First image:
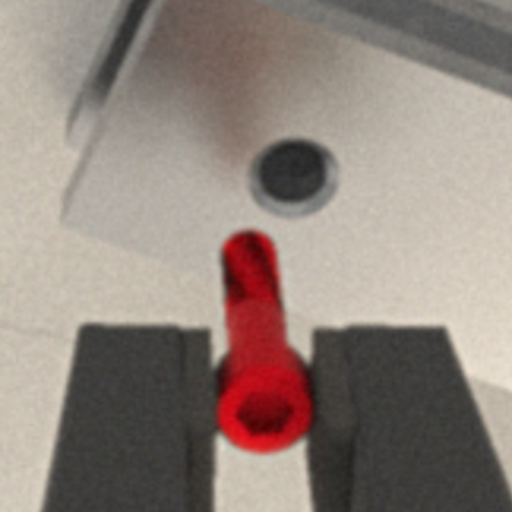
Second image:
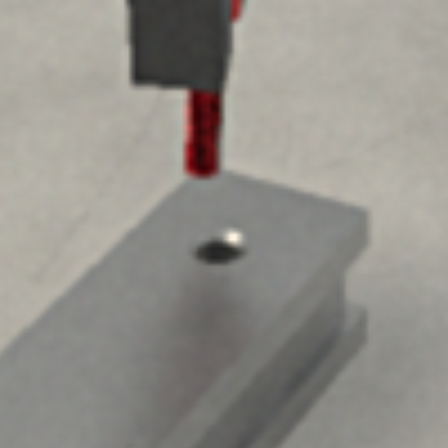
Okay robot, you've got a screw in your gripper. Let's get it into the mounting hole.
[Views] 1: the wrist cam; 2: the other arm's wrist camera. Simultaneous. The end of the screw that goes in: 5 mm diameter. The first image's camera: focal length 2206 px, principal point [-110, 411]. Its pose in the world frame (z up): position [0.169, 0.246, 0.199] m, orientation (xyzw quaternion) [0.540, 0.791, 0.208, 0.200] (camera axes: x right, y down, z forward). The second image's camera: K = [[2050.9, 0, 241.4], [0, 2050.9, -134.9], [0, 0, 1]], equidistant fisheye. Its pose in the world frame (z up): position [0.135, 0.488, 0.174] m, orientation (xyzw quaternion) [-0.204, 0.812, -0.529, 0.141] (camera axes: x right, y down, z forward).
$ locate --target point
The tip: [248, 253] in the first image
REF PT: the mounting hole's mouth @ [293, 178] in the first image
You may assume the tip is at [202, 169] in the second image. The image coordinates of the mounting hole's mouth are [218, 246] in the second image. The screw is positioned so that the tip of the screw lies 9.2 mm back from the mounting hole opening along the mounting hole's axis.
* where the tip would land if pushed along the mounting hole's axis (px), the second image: [203, 228]
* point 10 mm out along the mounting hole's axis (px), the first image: [300, 232]
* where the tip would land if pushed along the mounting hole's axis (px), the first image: [243, 203]
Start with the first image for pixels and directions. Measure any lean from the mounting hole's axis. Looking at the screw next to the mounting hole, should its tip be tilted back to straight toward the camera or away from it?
Its tip should be tilted back toward the camera.
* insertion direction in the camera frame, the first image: [0.09, -0.54, 0.83]
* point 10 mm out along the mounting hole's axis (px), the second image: [216, 182]
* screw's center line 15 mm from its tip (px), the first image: [256, 333]
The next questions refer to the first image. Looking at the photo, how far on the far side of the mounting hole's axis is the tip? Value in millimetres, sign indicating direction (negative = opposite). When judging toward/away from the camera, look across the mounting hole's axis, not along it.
1.8
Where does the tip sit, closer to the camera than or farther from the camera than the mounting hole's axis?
farther
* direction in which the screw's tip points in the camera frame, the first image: [0.10, -0.49, 0.87]
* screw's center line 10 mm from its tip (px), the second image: [205, 104]
